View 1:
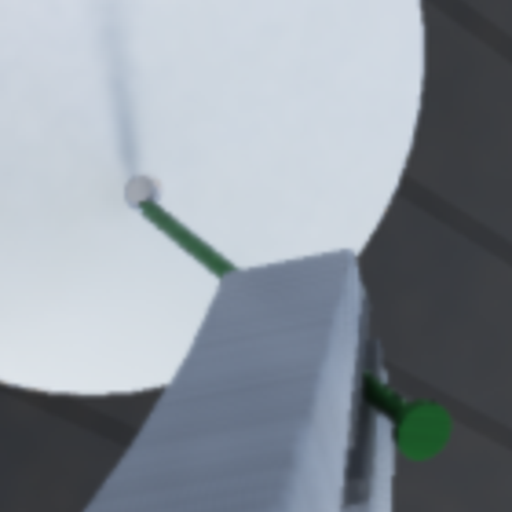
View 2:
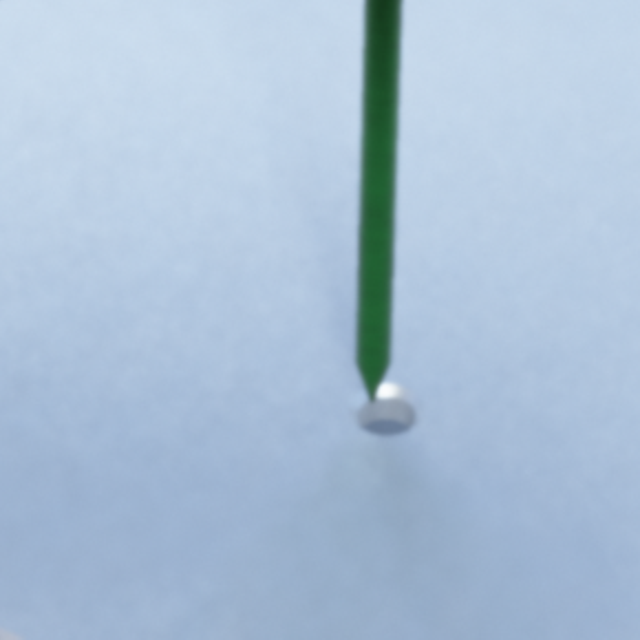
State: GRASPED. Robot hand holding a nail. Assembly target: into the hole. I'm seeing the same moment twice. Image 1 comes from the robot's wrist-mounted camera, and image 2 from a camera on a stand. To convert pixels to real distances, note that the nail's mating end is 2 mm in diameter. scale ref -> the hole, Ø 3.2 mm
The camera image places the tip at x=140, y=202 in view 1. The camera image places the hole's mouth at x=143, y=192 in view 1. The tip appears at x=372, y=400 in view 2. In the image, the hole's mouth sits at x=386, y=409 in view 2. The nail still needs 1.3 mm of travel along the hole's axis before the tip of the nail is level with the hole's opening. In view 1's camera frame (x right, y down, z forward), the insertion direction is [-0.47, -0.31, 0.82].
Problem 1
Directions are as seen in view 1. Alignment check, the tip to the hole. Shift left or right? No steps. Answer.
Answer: Right
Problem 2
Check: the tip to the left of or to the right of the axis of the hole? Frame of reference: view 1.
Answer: Left
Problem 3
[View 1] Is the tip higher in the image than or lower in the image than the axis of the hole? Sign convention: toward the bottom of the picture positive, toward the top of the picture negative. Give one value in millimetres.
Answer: +0.6
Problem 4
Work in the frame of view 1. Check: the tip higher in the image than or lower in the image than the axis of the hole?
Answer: Lower
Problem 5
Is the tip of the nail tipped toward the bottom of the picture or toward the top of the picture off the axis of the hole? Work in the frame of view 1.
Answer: Up
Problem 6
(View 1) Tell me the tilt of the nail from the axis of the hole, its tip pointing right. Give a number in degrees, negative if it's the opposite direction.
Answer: 0
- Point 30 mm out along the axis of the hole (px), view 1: x=254, y=272
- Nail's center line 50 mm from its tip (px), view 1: x=356, y=376
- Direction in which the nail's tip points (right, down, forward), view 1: [-0.48, -0.34, 0.81]
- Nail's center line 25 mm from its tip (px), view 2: x=382, y=43
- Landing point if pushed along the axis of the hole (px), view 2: x=371, y=418
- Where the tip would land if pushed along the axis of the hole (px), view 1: x=136, y=199
